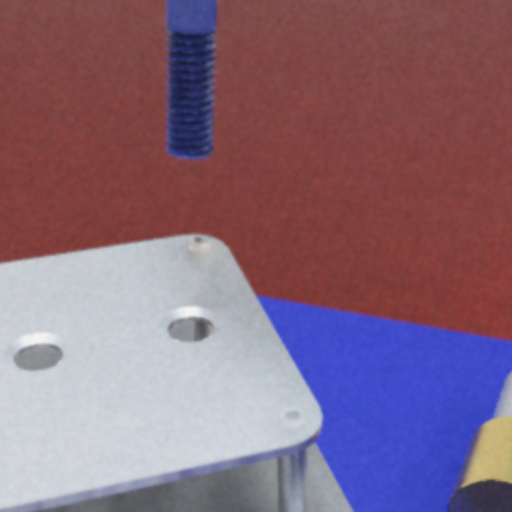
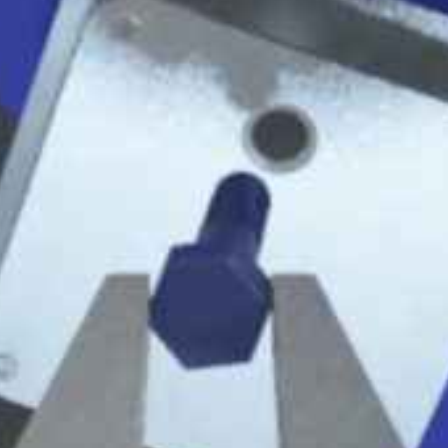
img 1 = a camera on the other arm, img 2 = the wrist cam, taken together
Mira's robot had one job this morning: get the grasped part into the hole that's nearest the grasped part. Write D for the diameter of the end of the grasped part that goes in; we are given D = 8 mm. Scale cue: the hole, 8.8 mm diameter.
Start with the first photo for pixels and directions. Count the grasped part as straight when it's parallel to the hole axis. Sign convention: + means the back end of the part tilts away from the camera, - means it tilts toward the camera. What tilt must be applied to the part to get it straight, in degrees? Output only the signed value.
-6
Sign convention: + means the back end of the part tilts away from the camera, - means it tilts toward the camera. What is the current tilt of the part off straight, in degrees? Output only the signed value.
+6
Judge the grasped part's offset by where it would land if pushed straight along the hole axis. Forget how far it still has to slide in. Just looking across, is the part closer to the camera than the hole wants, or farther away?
farther away
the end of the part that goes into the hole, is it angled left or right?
left
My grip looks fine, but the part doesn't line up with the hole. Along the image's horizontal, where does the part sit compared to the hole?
To the right of it.
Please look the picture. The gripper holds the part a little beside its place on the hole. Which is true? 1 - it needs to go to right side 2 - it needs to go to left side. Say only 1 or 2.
2
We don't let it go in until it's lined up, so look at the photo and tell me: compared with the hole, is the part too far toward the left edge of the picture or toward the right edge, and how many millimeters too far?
Toward the right edge, 2 mm
